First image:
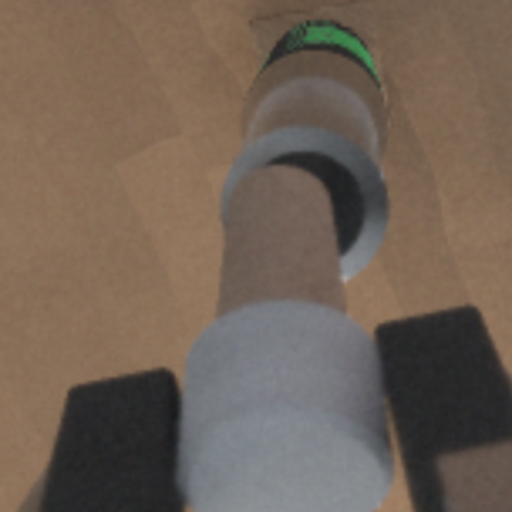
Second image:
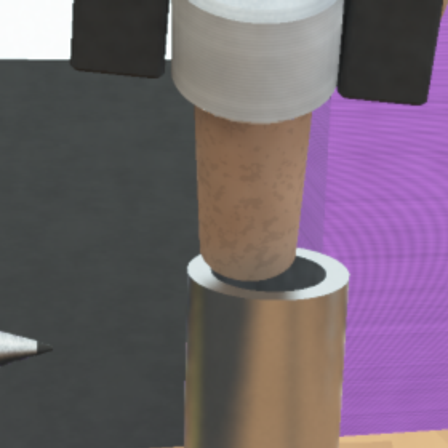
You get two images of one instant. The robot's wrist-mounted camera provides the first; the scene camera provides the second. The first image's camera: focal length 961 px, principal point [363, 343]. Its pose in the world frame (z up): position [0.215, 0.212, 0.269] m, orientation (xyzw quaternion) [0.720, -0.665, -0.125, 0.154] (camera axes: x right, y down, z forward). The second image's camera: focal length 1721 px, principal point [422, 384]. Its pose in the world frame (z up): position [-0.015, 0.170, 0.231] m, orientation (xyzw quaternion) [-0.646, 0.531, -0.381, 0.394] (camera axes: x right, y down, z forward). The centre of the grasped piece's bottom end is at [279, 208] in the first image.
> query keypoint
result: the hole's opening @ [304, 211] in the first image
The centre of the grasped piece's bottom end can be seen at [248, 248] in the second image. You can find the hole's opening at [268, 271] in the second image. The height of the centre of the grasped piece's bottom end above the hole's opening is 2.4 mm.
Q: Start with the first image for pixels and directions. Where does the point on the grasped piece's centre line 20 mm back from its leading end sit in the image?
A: [282, 325]

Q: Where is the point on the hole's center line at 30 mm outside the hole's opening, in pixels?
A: [294, 297]

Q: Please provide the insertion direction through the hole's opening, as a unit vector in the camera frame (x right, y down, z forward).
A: [-0.02, -0.39, 0.92]

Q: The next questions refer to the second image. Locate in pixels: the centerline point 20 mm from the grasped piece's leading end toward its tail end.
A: [253, 119]

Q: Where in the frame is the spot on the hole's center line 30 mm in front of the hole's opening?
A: [278, 33]

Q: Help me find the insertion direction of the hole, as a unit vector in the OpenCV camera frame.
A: [-0.07, 0.91, 0.40]

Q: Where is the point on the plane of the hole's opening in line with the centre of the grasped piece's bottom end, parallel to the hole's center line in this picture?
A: [247, 266]

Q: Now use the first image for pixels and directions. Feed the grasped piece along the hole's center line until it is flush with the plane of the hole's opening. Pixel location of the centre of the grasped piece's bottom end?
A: [280, 203]

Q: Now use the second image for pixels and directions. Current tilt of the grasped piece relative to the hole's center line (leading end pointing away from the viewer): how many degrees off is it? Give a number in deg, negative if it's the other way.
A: 22

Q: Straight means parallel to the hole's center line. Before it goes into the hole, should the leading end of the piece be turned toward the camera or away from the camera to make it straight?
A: toward

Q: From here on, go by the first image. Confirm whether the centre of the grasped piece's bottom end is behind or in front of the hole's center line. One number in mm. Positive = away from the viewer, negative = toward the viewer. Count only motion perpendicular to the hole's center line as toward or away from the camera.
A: -0.4

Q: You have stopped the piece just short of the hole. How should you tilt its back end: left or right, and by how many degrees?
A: Left, 7°

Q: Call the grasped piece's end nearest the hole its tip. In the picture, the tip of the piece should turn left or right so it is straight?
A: right
